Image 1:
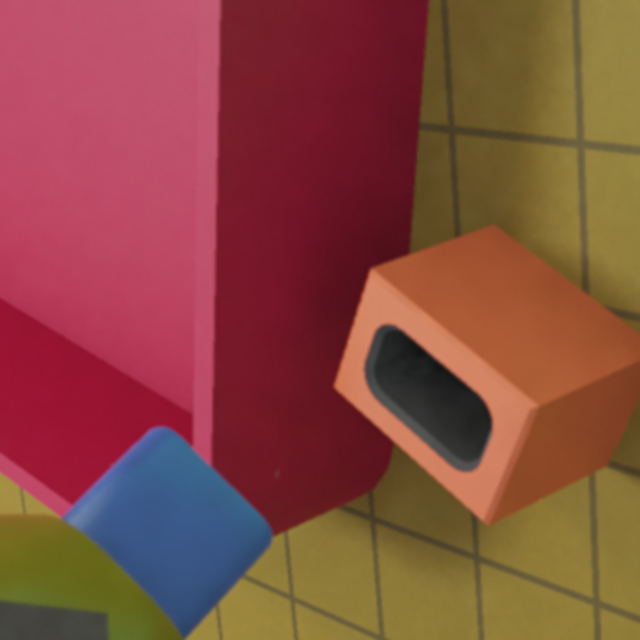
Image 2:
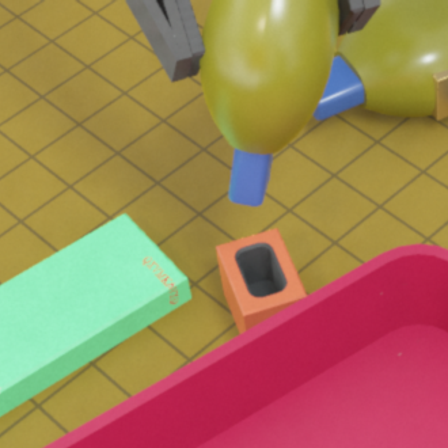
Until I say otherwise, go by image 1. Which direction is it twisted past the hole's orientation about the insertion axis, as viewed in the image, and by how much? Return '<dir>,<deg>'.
clockwise,26
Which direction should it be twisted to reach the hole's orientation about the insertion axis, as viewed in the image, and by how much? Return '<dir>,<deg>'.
counterclockwise,26
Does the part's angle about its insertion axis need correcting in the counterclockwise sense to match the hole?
Yes.
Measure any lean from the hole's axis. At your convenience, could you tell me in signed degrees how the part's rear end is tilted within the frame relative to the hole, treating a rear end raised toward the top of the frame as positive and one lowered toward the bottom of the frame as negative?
-21°
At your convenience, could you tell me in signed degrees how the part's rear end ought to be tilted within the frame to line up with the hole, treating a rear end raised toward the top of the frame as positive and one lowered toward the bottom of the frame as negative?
+21°
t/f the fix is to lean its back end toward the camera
true
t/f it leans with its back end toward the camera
false
